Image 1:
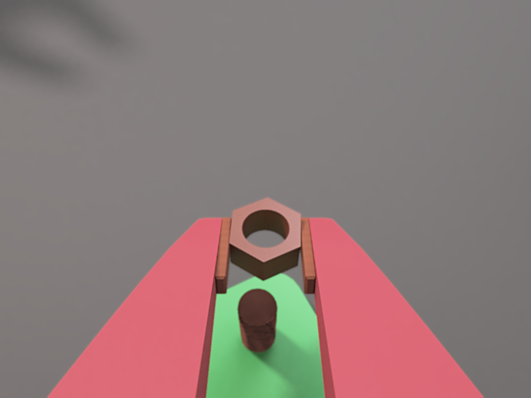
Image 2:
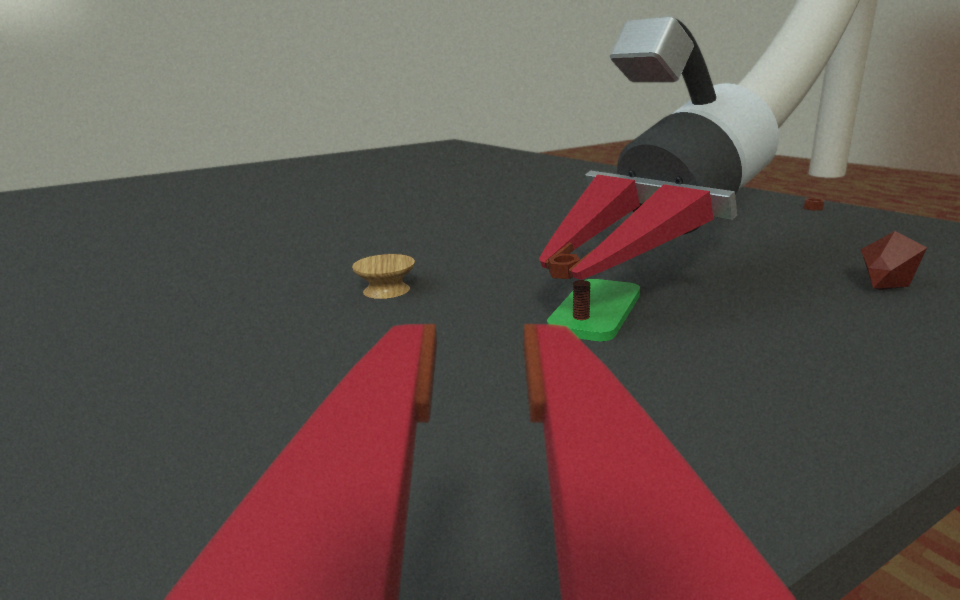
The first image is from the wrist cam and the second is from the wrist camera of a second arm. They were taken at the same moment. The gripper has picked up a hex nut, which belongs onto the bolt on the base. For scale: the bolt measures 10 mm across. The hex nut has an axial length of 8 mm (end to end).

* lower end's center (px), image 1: [265, 248]
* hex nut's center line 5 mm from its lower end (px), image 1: [265, 236]
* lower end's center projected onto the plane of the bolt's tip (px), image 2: [564, 286]

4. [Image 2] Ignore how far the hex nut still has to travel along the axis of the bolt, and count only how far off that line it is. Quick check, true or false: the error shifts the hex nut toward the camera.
True

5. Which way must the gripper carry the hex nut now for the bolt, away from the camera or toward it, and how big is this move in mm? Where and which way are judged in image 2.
Away from the camera, 7 mm.
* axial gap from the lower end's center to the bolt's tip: 8 mm
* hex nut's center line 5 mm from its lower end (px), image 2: [564, 264]
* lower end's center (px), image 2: [565, 273]
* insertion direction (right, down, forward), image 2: [0.05, 0.93, 0.37]
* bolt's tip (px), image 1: [257, 306]
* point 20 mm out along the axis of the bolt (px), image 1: [255, 268]
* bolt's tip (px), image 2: [581, 282]

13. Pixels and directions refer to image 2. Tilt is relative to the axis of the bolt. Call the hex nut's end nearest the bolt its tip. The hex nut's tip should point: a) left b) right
a
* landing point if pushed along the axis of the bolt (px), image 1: [265, 263]

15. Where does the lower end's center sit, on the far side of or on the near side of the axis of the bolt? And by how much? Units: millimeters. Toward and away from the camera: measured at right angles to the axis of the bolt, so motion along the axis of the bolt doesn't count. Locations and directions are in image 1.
far side, 11 mm

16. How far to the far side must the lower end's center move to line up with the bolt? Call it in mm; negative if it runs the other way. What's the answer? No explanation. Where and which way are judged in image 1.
-11

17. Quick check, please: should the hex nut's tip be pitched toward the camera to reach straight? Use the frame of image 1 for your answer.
No
